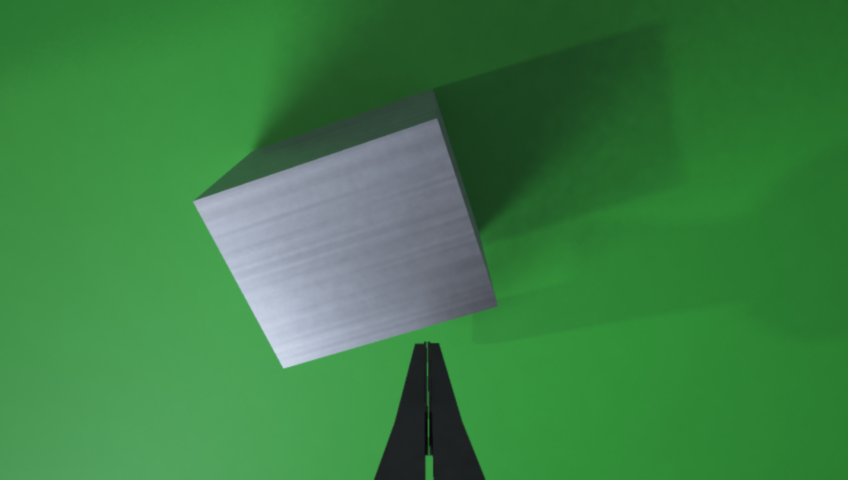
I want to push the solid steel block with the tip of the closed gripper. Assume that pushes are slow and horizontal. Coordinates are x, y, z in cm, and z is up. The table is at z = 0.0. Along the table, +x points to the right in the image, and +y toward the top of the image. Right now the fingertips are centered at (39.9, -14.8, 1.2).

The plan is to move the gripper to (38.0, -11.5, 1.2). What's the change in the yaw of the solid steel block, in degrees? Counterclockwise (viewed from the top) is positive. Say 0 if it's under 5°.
-20

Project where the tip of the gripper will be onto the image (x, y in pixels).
(351, 253)

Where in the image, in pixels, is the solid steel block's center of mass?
(362, 220)

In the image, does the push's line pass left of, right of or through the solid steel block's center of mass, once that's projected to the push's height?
Left of it
